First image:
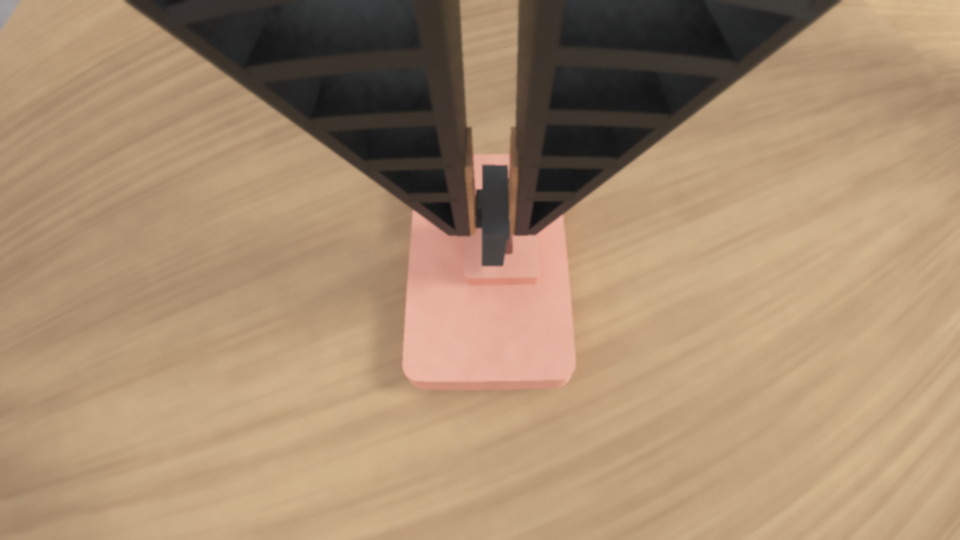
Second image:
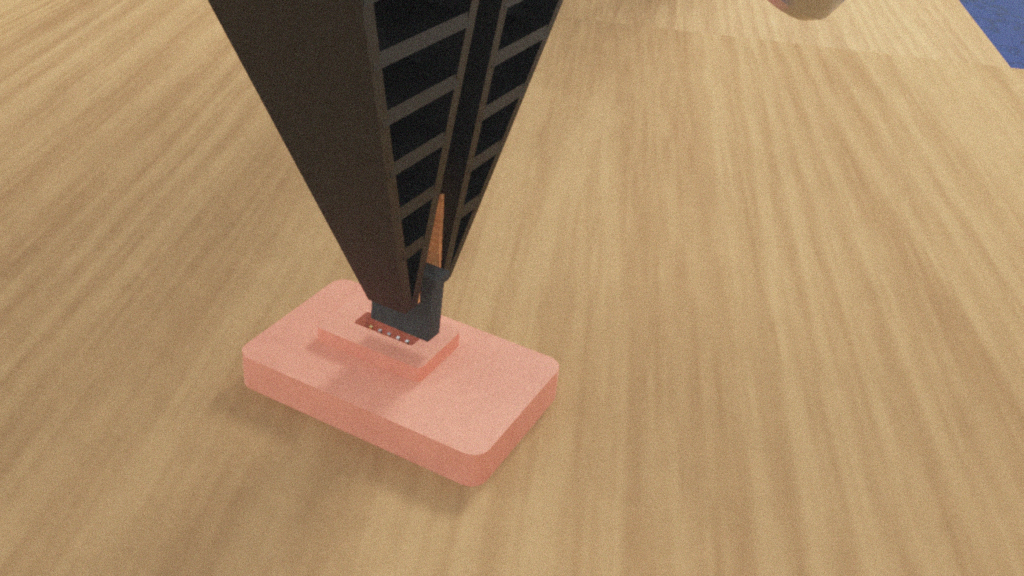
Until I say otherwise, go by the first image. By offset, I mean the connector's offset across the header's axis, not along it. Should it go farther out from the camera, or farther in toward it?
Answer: Farther out from the camera, 6 mm.
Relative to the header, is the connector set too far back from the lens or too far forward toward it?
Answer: Too far forward toward the lens, 6 mm.
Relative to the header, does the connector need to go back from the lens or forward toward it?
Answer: Back from the lens, 6 mm.
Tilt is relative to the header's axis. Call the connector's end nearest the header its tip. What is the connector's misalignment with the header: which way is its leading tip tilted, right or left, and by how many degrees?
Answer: Left, 3 degrees
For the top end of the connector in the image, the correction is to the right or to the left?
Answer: left
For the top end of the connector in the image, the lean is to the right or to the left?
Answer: right
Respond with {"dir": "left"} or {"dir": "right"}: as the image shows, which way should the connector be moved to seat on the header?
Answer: {"dir": "right"}
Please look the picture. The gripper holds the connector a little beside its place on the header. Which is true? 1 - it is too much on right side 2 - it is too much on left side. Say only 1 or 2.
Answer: 2
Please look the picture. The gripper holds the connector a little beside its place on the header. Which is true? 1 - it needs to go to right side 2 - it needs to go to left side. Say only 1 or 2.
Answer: 1
